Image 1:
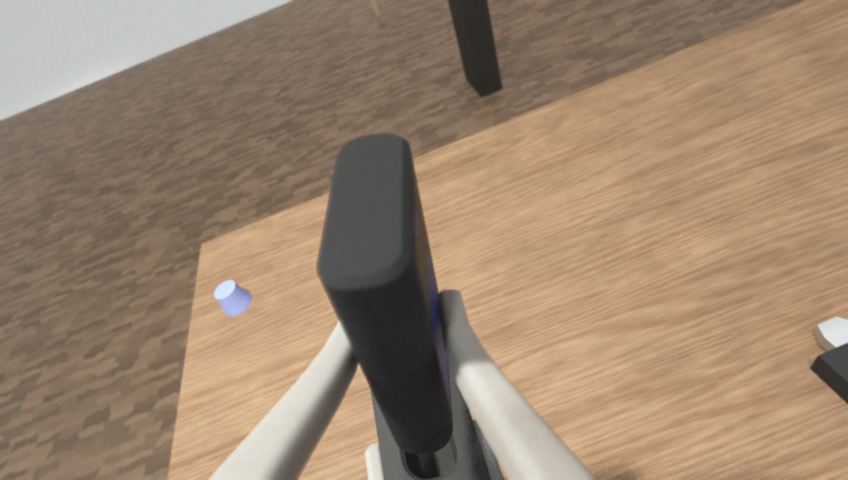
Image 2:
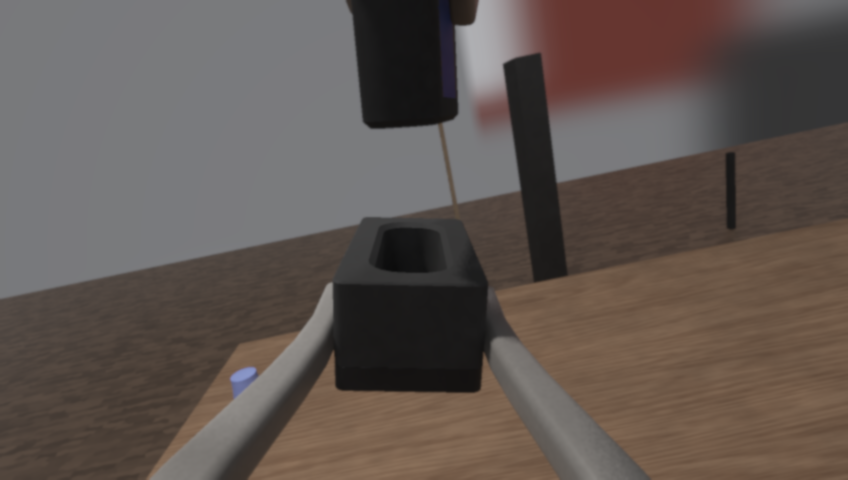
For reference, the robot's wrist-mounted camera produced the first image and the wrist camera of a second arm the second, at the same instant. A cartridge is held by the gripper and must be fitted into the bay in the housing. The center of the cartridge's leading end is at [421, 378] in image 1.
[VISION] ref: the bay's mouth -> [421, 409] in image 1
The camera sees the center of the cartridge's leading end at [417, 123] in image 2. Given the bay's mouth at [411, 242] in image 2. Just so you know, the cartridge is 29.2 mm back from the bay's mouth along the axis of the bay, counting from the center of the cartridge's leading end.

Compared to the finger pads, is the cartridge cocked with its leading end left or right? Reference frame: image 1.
right
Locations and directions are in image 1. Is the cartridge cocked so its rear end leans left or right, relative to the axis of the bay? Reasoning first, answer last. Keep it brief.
Leading end at [421, 378]
50 mm back along its center line: [385, 254]
If it were straight, that would be at [407, 248]
The difference has a component of 22.6 px left
At about 4.94 px/mm, that's 22.6 / 4.94 = 4.6 mm
Its rear end leans asin(4.6 / 50) = 5° that way, so its leading end points right
=> left
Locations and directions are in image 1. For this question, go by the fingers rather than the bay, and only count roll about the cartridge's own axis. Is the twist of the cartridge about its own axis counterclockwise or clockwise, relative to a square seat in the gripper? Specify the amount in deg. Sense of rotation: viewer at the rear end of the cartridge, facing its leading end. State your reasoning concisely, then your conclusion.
Across its leading end, its midline runs from [399, 380] to [444, 375]
Square in the fingers, that would run from [399, 380] to [444, 376]
So it's rolled about 0°
=> 0°
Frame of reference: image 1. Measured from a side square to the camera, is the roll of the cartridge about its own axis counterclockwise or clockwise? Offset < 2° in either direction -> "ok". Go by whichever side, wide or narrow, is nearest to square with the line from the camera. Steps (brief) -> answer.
Across its leading end, its midline runs from [399, 380] to [444, 375]
Square to the camera, that would run from [400, 385] to [443, 371]
So it's rolled about 13° clockwise
=> clockwise
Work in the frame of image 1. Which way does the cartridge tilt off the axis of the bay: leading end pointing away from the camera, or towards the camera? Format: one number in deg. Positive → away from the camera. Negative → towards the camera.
1
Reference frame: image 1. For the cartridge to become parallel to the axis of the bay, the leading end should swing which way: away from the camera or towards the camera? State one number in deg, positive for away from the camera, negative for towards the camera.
-1
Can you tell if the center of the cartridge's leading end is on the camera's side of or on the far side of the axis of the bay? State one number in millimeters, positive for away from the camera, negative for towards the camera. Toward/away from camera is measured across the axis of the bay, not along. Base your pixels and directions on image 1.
-5.9
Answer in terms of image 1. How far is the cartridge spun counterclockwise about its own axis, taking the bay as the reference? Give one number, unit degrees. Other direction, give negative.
-11
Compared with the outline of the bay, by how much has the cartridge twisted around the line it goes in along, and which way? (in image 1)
Clockwise, 11°.
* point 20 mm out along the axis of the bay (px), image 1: [417, 377]
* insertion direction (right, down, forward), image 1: [0.06, 0.73, 0.68]
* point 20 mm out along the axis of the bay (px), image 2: [413, 162]
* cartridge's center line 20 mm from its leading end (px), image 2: [411, 25]
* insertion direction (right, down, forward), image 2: [-0.03, 0.96, 0.27]
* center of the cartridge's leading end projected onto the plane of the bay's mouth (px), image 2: [414, 249]
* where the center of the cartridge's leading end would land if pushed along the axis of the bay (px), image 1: [427, 426]
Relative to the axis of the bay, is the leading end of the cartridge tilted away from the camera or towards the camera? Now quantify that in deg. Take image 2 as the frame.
0°
